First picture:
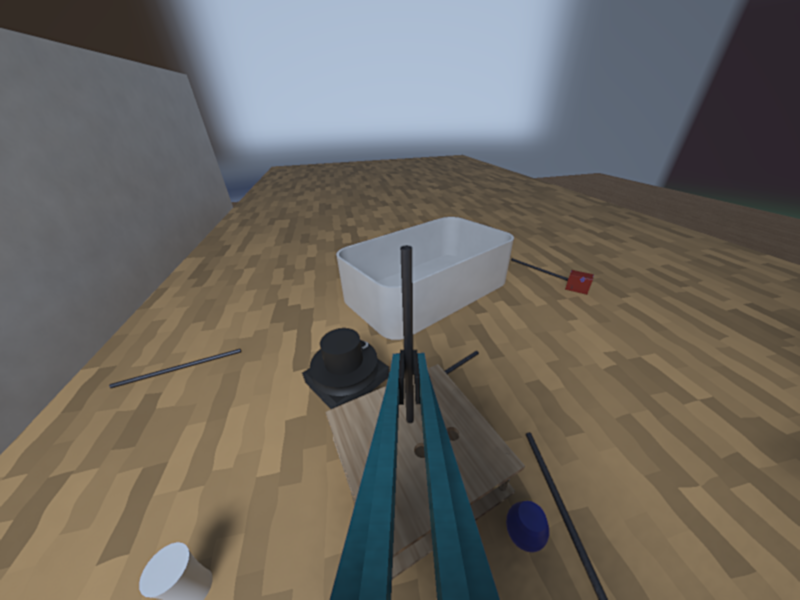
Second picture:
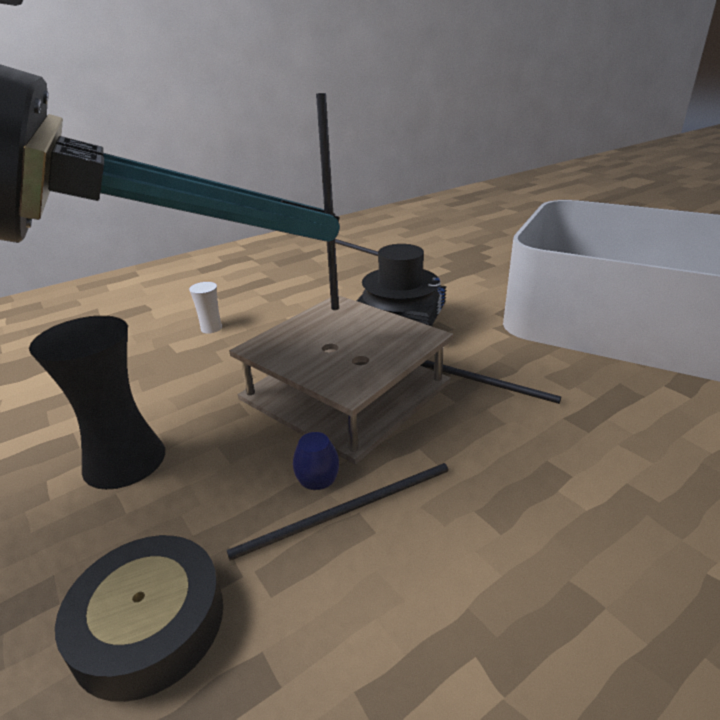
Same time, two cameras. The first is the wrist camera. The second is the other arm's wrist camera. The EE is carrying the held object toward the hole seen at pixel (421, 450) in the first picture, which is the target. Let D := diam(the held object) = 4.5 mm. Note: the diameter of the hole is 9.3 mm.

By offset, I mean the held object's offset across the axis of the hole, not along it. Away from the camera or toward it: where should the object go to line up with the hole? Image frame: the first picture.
Toward it
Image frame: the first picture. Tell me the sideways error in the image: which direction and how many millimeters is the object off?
Left, 6.8 mm
